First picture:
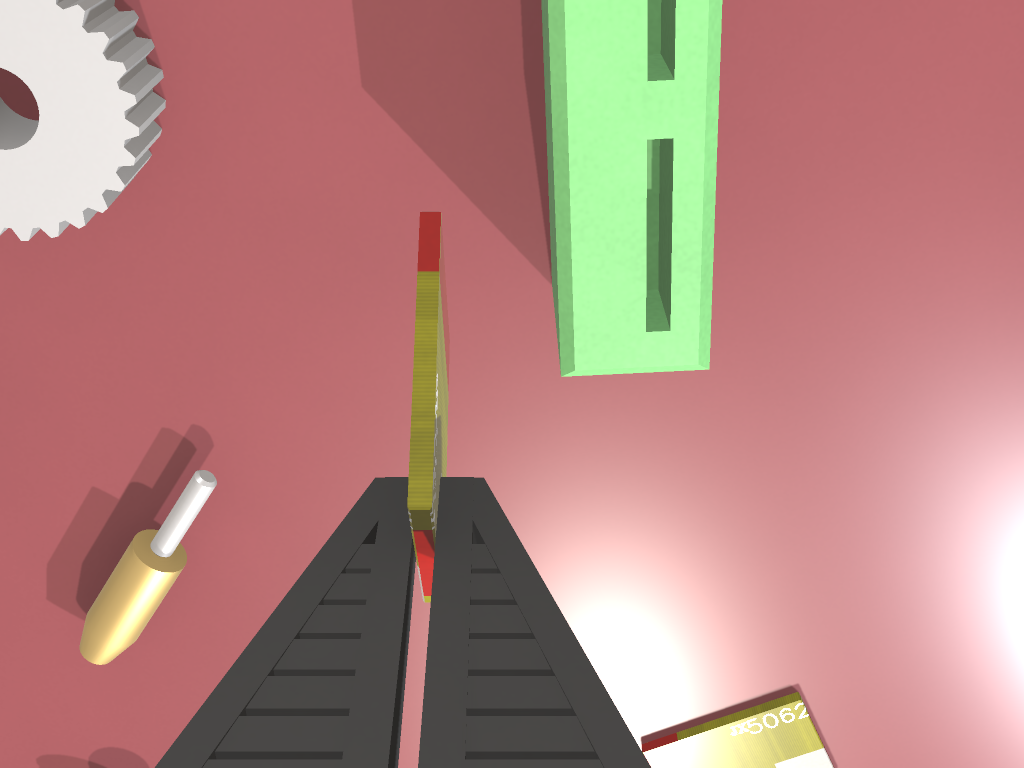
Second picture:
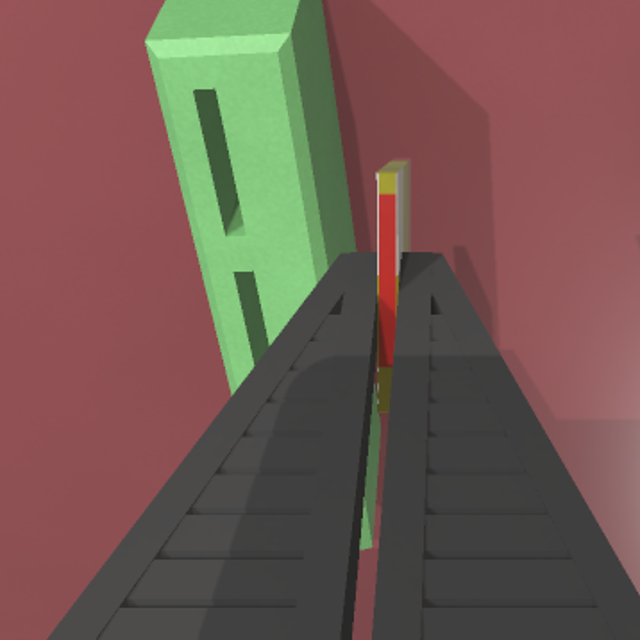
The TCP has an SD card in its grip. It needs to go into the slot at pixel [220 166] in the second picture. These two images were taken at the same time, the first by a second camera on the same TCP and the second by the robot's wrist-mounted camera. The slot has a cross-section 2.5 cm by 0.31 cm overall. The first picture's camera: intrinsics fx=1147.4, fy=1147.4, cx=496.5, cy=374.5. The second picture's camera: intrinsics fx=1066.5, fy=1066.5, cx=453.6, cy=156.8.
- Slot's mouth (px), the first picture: (659,239)
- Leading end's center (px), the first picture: (436,280)
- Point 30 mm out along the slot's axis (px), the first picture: (696,352)
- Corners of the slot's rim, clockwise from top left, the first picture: (647,139), (673,138), (670,330), (646,332)
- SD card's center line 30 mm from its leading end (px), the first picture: (427,540)
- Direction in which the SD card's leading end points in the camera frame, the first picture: [0.00, -0.86, 0.50]
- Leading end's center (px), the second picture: (403,250)
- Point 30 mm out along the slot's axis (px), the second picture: (174,310)
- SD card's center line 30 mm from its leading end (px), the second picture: (388,290)
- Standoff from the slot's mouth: 17 mm
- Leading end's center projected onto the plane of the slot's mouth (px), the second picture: (407,176)
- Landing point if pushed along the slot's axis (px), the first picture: (442,224)

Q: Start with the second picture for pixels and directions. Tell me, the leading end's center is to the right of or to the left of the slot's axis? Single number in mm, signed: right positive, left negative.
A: 26

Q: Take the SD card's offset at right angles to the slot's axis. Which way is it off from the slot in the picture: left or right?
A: Right

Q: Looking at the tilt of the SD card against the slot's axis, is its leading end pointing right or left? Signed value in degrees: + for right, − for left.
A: 6.7

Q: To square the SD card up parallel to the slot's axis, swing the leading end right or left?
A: Left

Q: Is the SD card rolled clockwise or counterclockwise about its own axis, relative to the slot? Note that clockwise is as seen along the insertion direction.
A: Clockwise

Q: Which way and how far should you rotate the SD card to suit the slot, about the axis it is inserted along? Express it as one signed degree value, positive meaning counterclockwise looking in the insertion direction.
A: +3.3°

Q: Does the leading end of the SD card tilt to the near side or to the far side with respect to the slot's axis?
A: Far side

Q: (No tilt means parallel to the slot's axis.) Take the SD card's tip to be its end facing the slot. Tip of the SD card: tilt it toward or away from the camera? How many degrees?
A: Toward, 30.6°

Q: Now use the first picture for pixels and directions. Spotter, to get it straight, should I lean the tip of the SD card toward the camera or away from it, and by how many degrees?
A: Away from the camera, 31.1°

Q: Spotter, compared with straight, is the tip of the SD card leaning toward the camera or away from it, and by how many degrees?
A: Toward the camera, 31.1°

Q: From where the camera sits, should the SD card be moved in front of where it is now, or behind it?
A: behind

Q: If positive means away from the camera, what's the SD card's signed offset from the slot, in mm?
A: -5 mm
